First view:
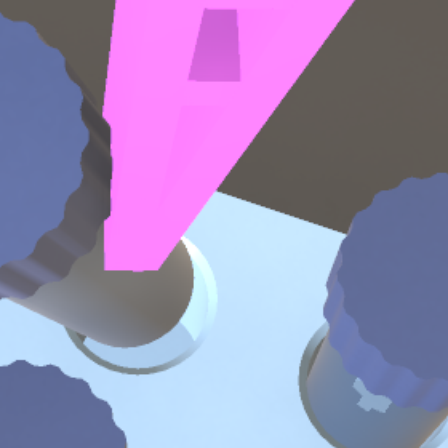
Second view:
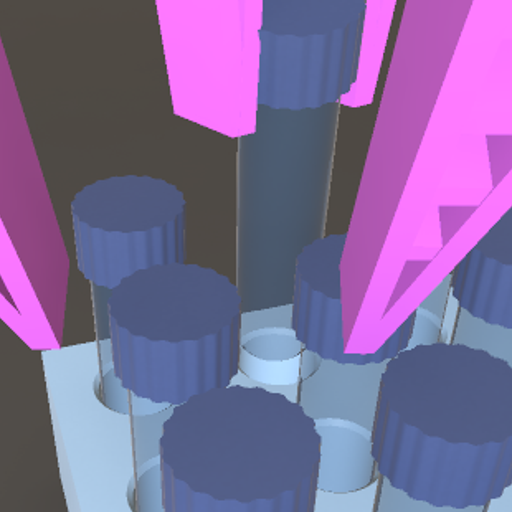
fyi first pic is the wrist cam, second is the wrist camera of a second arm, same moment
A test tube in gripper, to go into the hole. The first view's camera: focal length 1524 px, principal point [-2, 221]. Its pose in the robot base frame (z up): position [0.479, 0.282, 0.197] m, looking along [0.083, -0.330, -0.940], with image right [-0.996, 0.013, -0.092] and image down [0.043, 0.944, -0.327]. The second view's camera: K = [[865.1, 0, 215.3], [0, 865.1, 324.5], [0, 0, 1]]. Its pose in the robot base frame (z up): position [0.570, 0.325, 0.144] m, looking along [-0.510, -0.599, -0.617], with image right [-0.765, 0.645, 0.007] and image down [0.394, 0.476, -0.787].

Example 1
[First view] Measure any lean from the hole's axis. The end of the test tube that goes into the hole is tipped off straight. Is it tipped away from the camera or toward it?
away
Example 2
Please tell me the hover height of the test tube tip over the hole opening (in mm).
5.7 mm
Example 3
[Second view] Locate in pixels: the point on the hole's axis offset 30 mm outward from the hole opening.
[285, 222]
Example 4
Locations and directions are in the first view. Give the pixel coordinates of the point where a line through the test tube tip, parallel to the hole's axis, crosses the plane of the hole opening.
[127, 295]
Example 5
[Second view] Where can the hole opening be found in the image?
[277, 355]
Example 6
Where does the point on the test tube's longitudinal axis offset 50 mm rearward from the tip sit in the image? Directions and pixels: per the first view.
[17, 196]
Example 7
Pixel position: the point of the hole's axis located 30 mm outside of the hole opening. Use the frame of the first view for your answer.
[135, 204]
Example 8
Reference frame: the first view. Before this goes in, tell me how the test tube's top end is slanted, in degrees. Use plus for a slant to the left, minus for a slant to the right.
+8.9°
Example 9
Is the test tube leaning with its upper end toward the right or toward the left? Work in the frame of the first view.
Its upper end is leaning toward the left.
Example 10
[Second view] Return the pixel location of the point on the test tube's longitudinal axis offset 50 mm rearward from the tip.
[287, 118]
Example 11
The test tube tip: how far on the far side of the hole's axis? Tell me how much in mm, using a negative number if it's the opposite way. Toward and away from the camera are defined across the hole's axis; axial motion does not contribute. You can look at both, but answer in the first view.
0.2
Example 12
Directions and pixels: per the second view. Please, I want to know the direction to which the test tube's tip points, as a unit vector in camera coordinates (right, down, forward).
[0.01, 0.63, 0.78]
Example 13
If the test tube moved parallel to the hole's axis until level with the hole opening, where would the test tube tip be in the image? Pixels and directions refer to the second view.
[272, 356]
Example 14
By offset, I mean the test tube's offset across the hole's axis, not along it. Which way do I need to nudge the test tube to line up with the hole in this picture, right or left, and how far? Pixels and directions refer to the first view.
Right, 1.1 mm
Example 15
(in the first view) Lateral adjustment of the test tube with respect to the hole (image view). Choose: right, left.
Right
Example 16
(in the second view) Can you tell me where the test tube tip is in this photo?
[273, 333]
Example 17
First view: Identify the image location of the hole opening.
[137, 297]
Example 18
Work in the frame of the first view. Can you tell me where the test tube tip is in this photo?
[126, 280]
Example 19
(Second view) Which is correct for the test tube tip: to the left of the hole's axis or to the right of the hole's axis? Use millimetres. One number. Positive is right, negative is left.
-0.9
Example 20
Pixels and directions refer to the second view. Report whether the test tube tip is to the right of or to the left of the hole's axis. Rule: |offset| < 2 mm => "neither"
neither
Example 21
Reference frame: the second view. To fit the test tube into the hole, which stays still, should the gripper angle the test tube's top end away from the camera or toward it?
Angle the top end 12.9 degrees away from the camera.
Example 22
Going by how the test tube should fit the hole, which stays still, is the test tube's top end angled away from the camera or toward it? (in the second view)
The top end is angled 12.9 degrees toward the camera.
